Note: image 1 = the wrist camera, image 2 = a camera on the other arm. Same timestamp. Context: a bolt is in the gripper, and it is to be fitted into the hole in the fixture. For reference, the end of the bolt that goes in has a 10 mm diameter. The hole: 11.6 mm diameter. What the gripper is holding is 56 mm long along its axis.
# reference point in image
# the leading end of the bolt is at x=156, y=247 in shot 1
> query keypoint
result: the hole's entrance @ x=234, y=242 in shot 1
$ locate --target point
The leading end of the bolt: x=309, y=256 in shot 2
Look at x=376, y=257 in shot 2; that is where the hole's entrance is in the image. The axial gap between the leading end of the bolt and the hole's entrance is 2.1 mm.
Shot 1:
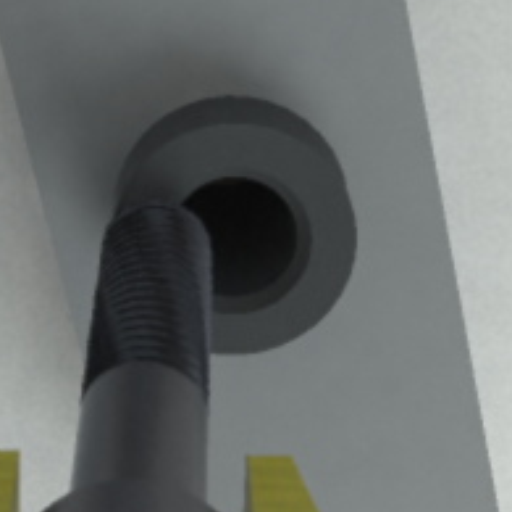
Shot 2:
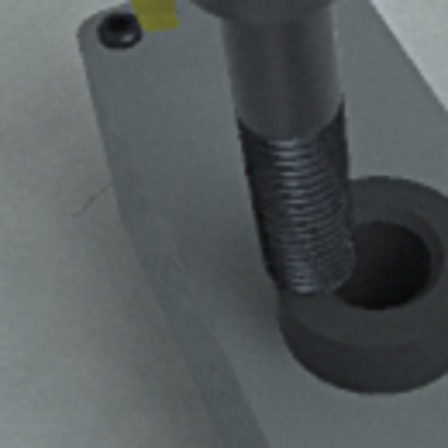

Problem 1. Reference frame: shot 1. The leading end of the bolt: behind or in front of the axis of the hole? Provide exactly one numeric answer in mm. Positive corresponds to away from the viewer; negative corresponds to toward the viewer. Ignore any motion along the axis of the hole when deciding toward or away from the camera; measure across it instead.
-0.5
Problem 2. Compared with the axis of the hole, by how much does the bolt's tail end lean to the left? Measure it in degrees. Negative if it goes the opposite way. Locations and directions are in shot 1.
+2
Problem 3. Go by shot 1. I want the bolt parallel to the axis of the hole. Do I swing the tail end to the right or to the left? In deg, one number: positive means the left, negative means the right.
-2
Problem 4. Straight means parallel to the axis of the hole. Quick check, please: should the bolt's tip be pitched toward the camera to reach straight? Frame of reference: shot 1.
No
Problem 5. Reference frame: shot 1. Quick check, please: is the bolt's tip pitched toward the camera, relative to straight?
Yes
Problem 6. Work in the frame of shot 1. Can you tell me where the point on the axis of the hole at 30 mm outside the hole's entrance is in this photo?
x=247, y=381
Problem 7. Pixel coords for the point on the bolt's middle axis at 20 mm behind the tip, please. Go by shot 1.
x=148, y=362
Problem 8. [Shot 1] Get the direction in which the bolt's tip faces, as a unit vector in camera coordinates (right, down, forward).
[0.04, -0.45, 0.89]
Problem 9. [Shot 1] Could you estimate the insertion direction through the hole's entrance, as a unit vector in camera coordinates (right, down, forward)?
[0.01, -0.35, 0.94]
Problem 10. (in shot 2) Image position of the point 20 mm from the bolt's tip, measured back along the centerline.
x=294, y=147
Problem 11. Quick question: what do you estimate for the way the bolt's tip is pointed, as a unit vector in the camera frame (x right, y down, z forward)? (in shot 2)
[0.07, 0.60, 0.79]
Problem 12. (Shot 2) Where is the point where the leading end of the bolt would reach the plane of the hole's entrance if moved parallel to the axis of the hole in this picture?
x=311, y=268
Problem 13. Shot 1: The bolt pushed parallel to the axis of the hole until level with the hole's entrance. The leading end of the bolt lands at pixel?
x=156, y=239
